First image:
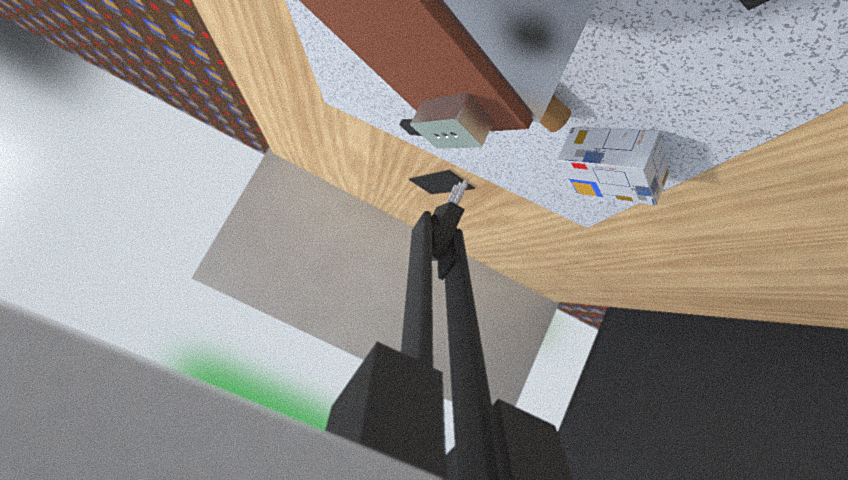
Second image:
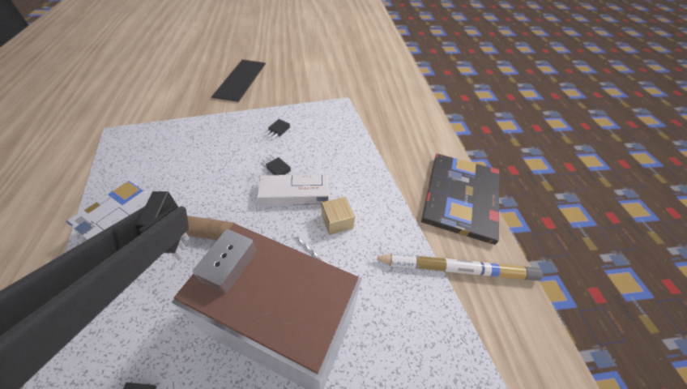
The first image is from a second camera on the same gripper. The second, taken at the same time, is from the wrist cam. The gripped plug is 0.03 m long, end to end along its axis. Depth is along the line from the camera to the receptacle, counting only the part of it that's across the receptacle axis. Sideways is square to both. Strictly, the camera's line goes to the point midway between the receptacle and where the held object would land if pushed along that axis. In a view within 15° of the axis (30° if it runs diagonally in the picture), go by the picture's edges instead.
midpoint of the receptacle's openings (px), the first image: (444, 135)
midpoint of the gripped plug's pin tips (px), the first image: (461, 183)
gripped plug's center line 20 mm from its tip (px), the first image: (438, 232)
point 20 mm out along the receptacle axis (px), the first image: (421, 180)
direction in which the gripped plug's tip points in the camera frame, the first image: [0.42, -0.89, 0.16]
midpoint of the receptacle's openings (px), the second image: (223, 255)
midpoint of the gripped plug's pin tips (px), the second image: (183, 248)
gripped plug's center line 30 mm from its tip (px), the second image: (152, 207)
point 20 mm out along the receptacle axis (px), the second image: (212, 234)
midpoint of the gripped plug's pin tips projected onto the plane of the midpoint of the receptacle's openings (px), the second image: (194, 263)
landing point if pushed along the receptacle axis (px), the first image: (478, 150)
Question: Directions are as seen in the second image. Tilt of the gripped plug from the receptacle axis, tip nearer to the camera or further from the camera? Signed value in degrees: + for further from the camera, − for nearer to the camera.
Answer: -1
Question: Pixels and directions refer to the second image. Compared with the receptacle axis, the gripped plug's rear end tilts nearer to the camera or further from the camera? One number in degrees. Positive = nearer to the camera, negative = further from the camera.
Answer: -1
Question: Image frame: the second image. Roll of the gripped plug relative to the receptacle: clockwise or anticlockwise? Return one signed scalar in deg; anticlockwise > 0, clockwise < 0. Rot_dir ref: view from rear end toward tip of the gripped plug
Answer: 25
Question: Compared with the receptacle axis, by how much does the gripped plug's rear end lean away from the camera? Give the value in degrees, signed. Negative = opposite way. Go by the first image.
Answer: 1
